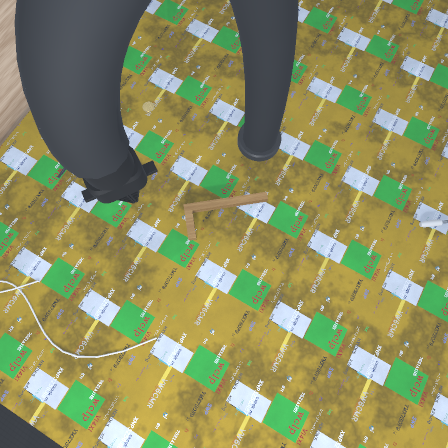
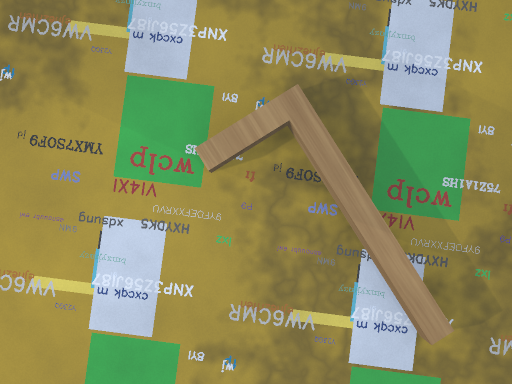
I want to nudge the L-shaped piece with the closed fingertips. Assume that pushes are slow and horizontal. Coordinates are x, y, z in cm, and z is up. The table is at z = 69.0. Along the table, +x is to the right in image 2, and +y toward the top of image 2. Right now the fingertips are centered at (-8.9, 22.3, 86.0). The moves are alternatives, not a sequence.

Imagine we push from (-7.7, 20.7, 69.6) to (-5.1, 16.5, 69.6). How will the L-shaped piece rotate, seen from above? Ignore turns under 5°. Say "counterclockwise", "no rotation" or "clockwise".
no rotation

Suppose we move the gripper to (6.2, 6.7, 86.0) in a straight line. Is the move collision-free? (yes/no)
yes

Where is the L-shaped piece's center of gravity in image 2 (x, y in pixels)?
(331, 193)

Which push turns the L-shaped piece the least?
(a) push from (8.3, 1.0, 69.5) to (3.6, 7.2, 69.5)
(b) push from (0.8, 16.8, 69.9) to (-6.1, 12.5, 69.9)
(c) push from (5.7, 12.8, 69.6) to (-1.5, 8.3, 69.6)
(a)

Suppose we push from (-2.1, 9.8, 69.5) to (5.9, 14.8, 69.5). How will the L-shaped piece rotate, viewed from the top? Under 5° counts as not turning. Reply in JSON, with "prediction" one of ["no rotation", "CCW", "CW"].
{"prediction": "CCW"}

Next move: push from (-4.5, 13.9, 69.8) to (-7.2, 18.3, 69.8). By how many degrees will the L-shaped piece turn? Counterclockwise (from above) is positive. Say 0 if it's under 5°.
-8

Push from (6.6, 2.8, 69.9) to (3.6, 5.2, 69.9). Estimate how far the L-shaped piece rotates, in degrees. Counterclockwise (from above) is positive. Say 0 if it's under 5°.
0

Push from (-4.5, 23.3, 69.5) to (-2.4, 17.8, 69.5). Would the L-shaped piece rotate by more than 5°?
No

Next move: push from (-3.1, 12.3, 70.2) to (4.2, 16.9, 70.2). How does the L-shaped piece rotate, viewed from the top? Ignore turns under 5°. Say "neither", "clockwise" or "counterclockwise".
clockwise

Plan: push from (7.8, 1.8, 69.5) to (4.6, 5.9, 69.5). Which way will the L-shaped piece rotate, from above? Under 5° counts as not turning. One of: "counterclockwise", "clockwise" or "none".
none
